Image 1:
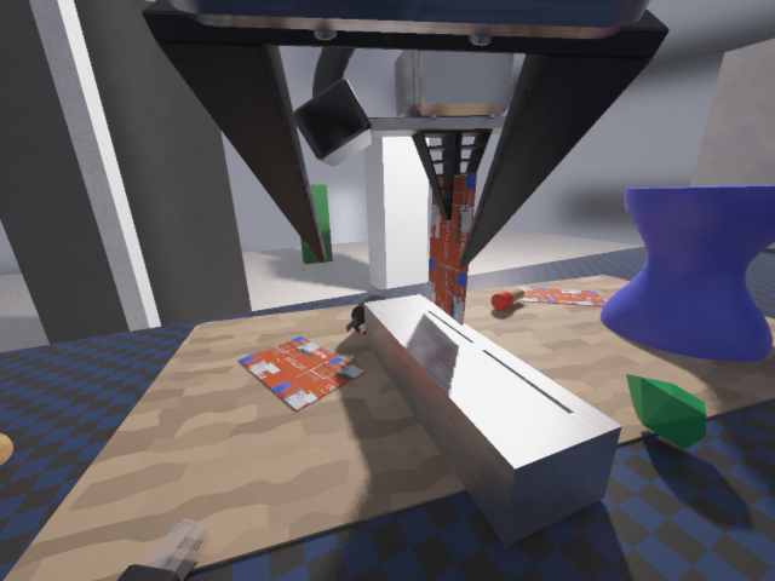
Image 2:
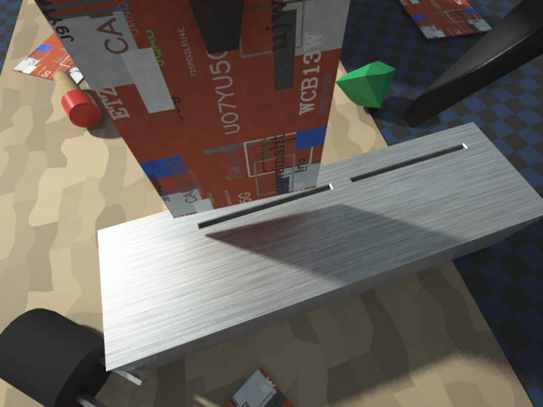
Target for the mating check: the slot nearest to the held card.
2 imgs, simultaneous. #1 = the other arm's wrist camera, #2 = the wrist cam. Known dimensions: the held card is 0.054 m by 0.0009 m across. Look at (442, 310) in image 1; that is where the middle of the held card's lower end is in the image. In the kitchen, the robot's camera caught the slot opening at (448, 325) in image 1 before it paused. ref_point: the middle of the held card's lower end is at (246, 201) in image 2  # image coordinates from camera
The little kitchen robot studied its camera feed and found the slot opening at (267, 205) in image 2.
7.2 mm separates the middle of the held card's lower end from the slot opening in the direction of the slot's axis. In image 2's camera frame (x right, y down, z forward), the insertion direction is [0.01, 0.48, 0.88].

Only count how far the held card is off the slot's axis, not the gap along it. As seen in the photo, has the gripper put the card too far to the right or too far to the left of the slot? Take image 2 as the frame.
It has put it too far to the left.

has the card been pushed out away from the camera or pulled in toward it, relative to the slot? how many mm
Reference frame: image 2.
pulled in toward the camera, 1.3 mm

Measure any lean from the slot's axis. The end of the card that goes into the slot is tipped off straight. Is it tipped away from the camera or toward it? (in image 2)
toward

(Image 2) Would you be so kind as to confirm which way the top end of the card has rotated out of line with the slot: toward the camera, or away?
Away

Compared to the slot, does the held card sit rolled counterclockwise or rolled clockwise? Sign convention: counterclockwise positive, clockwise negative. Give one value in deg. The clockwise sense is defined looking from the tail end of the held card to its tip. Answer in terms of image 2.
-4.9

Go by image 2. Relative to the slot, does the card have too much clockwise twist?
Yes.
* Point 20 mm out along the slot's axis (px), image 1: (449, 296)
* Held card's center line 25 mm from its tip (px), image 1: (445, 275)
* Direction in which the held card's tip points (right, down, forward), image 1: [-0.01, 0.96, 0.29]
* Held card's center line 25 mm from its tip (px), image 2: (238, 158)
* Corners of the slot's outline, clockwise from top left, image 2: (199, 223), (329, 184), (331, 188), (200, 228)
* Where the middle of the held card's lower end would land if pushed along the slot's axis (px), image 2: (248, 210)
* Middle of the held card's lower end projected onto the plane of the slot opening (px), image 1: (442, 320)
